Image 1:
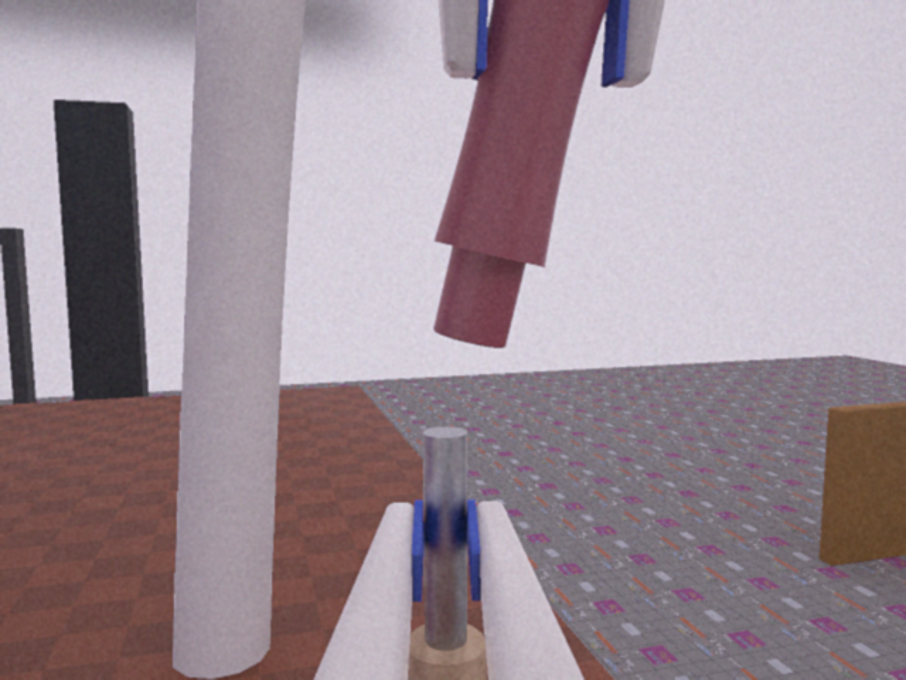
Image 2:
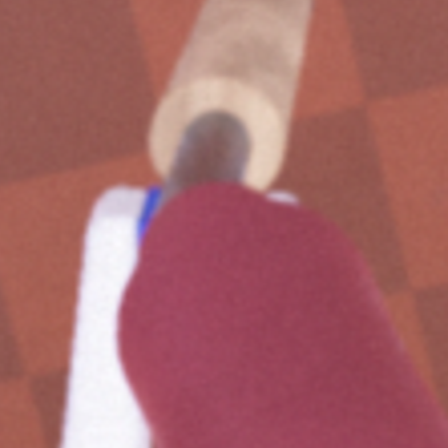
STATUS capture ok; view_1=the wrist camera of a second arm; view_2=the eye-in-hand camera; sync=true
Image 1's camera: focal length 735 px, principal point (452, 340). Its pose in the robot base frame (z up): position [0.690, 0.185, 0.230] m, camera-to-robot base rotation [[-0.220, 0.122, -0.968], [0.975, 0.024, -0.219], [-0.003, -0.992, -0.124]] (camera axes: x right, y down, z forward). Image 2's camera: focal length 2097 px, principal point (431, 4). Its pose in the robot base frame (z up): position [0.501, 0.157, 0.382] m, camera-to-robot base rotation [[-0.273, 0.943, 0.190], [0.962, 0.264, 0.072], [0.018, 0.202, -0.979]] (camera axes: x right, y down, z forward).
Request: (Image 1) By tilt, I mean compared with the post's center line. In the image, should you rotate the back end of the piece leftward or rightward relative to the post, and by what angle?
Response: Leftward, 13°
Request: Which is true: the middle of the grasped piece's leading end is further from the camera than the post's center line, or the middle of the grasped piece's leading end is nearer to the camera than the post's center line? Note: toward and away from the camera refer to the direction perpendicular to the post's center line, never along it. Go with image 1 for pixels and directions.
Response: further
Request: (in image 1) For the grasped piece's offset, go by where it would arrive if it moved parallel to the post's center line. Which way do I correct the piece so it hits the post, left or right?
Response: left
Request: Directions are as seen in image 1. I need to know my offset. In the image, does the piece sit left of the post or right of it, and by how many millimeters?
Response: Right of it, 4 mm
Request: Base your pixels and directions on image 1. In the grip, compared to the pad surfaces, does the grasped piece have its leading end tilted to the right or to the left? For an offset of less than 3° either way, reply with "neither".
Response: left
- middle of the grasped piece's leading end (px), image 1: (469, 339)
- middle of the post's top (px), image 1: (445, 432)
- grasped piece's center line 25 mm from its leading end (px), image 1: (501, 203)
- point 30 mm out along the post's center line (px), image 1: (444, 262)
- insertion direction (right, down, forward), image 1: [0.00, 0.99, 0.12]
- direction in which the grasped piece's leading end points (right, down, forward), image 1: [-0.23, 0.97, 0.12]
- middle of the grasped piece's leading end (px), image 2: (217, 258)
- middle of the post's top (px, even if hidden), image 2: (181, 257)
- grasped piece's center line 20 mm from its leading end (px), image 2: (257, 345)
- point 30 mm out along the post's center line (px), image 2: (143, 381)
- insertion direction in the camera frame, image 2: [-0.02, -0.20, 0.98]
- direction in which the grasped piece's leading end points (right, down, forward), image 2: [-0.25, -0.21, 0.95]
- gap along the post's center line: 16 mm
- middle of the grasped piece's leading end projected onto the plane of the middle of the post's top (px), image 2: (231, 202)
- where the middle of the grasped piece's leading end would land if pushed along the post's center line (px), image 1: (469, 424)
